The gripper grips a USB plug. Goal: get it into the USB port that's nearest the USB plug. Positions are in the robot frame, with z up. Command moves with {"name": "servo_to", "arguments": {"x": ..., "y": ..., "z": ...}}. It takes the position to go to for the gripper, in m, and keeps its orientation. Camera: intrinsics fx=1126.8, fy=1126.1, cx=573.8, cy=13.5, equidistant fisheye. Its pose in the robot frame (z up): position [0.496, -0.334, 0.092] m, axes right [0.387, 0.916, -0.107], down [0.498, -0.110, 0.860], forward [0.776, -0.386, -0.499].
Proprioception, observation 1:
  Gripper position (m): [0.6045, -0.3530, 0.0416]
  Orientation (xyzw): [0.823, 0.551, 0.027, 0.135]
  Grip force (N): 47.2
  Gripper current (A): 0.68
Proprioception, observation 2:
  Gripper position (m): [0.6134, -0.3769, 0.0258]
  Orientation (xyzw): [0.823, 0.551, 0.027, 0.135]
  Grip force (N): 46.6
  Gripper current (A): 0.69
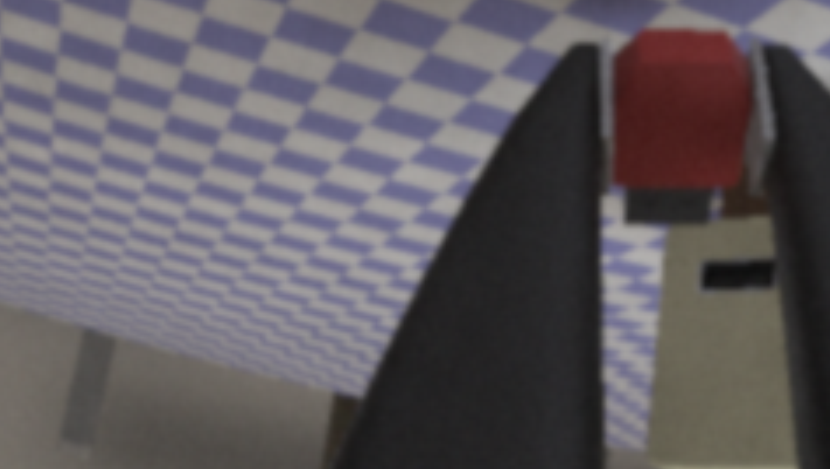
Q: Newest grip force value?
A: 46.6 N

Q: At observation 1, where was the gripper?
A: [0.6045, -0.3530, 0.0416]

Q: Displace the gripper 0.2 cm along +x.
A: {"name": "servo_to", "arguments": {"x": 0.6154, "y": -0.3769, "z": 0.0258}}
